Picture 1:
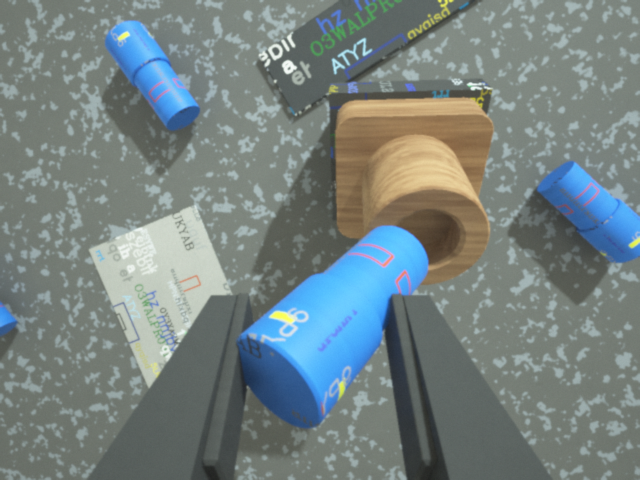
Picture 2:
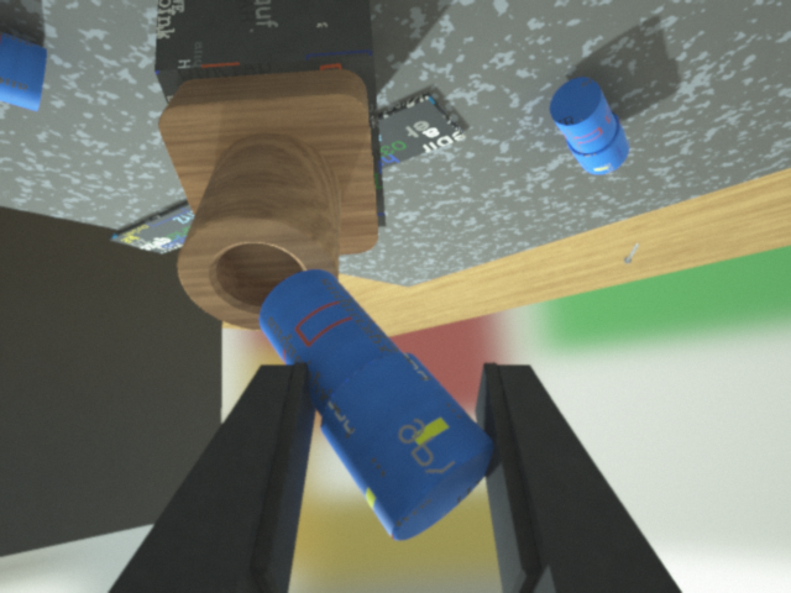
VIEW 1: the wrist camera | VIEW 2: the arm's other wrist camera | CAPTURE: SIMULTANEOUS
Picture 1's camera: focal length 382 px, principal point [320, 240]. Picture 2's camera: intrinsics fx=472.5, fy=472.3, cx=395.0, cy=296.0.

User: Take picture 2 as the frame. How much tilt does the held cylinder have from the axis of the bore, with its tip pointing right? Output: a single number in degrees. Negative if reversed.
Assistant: -32
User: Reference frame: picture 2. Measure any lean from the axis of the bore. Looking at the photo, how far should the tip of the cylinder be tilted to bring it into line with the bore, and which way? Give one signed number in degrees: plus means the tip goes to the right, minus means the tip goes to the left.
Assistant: 32°
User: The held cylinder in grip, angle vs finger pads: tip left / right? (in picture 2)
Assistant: left
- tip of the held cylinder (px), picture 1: [394, 257]
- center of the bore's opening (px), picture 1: [426, 241]
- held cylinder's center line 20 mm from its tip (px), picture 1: [346, 308]
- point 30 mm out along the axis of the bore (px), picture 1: [453, 344]
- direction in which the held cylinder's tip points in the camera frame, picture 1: [0.59, -0.44, 0.68]
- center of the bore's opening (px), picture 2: [260, 280]
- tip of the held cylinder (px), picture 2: [301, 305]
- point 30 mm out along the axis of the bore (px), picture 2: [230, 424]
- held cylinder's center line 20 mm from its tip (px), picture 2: [363, 385]
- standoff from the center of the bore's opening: 6.8 mm
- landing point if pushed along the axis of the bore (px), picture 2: [304, 279]
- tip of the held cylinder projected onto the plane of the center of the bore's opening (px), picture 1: [391, 239]
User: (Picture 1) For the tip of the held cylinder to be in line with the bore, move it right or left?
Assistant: right
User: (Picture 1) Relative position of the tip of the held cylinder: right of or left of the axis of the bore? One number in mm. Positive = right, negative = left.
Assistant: -7.6
